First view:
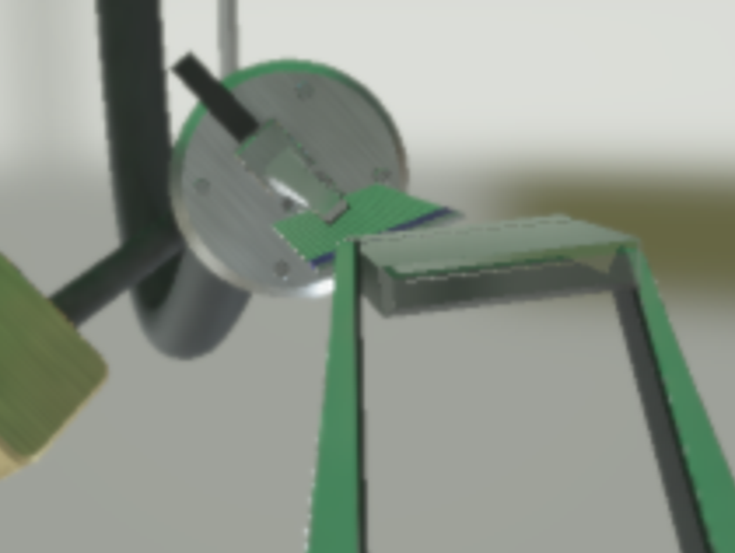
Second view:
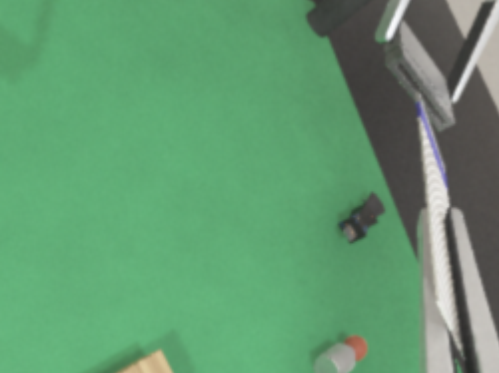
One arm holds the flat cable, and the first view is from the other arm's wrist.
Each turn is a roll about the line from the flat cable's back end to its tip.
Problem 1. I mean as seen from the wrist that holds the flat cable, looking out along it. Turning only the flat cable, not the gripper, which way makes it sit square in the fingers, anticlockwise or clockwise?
clockwise

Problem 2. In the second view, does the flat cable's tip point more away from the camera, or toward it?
away
